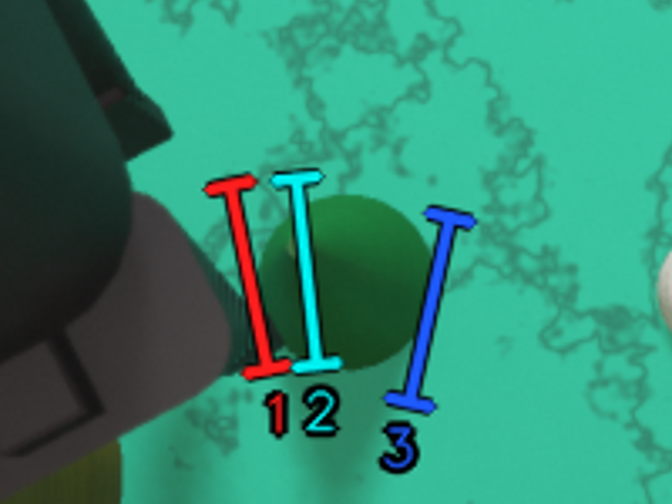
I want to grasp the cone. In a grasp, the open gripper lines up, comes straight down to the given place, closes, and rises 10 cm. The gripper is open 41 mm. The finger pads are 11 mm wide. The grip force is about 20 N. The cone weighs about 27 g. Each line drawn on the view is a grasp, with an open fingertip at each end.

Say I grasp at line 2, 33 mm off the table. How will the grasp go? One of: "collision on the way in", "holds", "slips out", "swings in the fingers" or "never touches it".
holds
